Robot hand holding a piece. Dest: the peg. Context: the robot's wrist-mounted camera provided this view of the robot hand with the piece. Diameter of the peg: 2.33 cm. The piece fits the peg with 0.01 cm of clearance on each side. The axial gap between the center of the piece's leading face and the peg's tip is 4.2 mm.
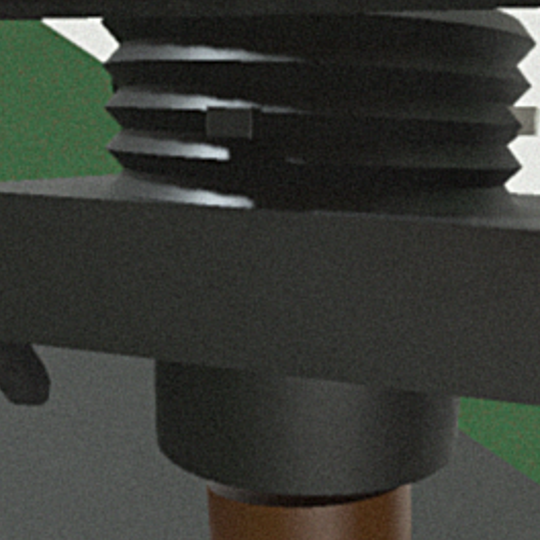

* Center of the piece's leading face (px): (307,437)
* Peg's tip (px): (308,472)
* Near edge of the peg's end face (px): (309,507)
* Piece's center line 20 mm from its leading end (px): (313,260)
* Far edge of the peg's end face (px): (307,445)
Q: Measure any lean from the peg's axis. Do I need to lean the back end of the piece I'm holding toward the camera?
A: No.
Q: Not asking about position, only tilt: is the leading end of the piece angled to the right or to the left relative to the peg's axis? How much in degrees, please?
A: 4° left
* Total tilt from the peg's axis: 6°
